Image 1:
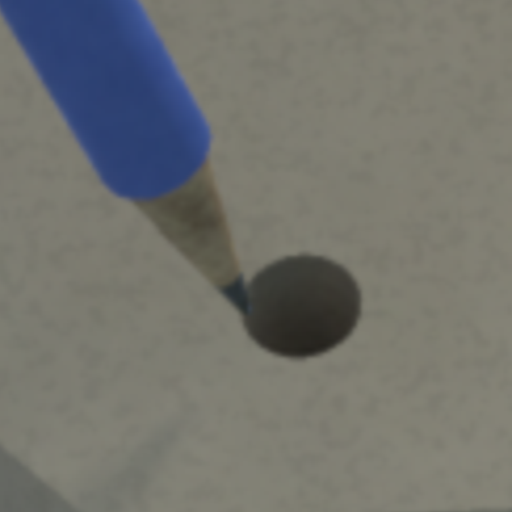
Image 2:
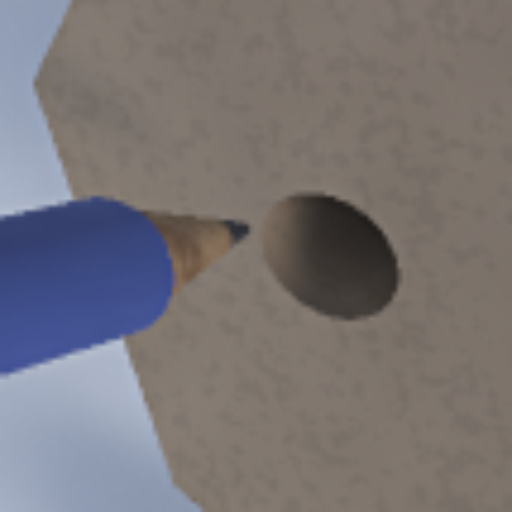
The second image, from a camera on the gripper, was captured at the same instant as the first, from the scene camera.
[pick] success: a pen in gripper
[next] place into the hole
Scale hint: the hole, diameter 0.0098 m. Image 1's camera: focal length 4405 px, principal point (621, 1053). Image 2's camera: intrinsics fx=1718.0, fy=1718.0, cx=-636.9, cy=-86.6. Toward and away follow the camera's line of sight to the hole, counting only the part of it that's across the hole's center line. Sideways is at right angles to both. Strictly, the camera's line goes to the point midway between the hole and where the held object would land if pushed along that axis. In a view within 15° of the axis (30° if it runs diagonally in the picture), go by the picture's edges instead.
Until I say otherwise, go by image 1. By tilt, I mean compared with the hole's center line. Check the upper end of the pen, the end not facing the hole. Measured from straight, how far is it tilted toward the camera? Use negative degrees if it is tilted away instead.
-9°

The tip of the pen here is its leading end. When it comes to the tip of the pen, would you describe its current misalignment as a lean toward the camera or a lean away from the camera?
Toward

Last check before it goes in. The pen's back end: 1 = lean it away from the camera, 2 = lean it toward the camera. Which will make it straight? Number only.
2

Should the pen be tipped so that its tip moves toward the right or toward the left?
Its tip should move toward the left.

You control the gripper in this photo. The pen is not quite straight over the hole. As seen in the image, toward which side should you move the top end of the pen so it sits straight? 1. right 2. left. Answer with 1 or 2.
1

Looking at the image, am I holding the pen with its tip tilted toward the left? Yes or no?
No

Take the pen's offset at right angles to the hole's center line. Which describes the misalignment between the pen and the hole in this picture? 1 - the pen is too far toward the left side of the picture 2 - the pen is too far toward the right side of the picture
1

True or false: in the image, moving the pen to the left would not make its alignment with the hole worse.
False

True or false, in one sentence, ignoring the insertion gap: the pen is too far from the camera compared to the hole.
False, it is not too far from the camera.
